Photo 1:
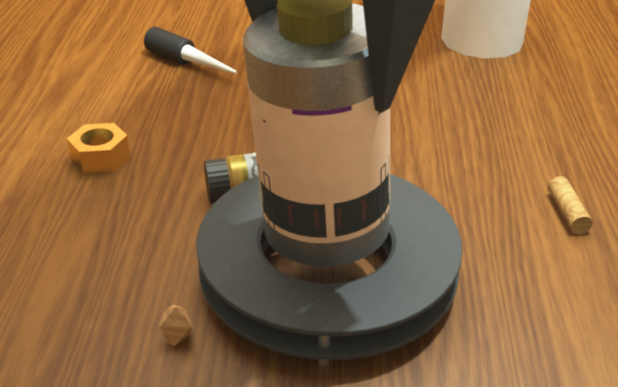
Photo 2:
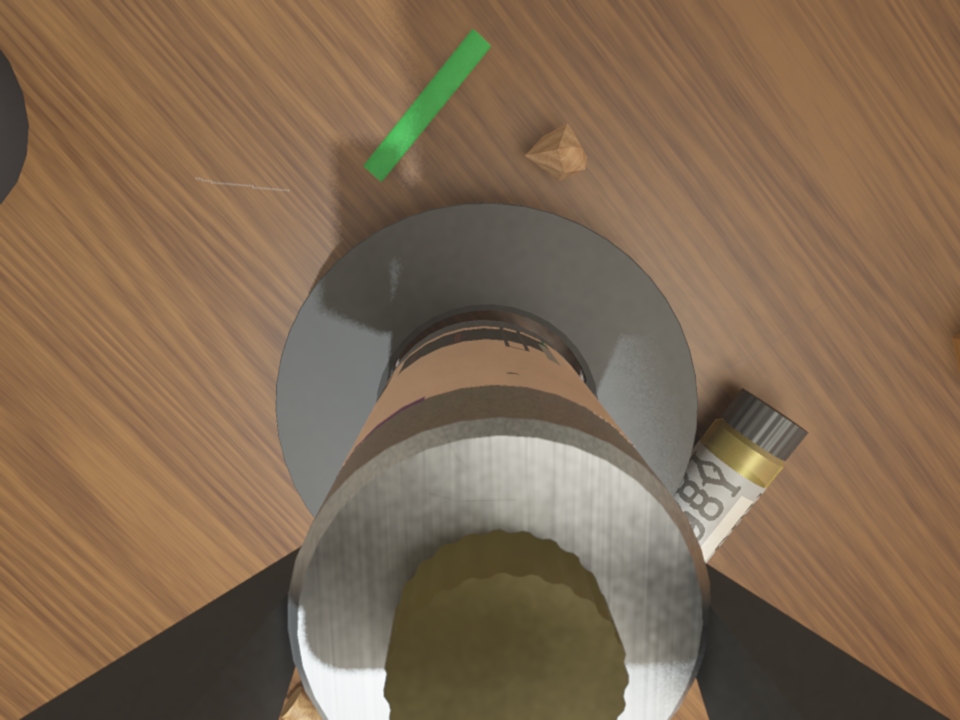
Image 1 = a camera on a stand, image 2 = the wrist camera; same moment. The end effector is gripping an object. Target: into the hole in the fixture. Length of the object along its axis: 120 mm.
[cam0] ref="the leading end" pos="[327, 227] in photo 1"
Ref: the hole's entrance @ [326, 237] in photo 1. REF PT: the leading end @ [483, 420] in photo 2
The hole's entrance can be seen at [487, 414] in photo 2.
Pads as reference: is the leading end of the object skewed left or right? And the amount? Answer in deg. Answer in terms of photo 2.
2° left
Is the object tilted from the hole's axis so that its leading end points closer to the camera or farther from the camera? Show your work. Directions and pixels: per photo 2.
If it were straight, the object would be seen about 19° from end-on
It's seen about 16° from end-on
Its back end leans 19 - 16 = 3° closer to the camera, so its leading end points farther from the camera
Final answer: farther
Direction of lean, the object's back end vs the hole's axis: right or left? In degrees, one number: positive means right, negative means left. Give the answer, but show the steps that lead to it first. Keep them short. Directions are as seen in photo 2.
Leading end at [483, 420]
50 mm back along its center line: [488, 480]
If it were straight, that would be at [479, 490]
The difference has a component of 8.8 px right
At about 4.32 px/mm, that's 8.8 / 4.32 = 2.0 mm
Its back end leans asin(2.0 / 50) = 2° that way, so its leading end points left
Final answer: 2
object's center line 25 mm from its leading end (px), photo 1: [324, 187]
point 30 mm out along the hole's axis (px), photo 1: [327, 189]
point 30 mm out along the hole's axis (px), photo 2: [485, 450]
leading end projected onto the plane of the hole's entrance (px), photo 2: [483, 412]
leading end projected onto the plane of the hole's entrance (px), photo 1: [326, 238]
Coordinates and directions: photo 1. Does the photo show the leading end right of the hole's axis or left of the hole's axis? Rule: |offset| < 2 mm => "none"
none
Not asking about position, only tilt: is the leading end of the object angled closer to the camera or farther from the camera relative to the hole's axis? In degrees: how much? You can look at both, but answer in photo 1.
0°
